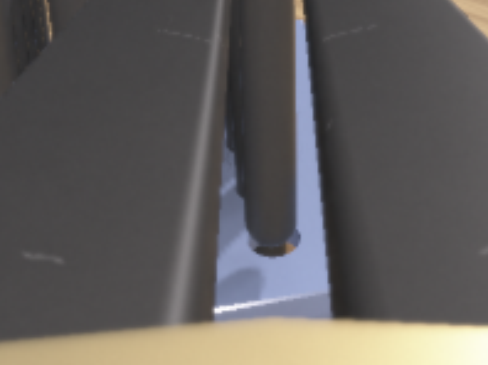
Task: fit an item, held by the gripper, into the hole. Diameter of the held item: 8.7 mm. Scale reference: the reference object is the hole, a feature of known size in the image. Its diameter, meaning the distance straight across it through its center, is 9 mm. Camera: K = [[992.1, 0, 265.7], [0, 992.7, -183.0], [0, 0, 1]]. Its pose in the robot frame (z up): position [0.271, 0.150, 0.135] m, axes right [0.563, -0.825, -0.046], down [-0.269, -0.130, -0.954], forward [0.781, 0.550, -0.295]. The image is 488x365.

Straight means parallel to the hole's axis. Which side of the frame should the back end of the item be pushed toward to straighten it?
Left
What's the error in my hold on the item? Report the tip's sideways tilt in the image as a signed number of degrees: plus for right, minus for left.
-2°
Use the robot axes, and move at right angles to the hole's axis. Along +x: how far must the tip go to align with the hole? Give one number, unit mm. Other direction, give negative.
3.0
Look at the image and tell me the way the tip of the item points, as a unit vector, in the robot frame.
[-0.05, 0.00, -1.00]
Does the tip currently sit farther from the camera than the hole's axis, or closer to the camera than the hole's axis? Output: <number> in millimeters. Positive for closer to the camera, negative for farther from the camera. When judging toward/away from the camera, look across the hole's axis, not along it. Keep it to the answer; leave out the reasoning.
3.4
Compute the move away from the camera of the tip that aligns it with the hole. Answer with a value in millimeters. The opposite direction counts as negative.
3.4
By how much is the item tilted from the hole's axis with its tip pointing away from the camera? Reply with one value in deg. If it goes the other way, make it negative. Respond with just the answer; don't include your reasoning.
-2
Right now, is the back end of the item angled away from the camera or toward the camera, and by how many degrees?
Away from the camera, 2 degrees
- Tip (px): [271, 240]
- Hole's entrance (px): [273, 238]
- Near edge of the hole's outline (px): [274, 257]
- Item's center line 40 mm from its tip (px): [267, 18]
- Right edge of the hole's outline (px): [300, 236]
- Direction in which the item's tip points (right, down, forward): [0.02, 0.97, 0.26]
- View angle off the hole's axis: 50 degrees
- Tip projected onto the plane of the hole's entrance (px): [272, 252]
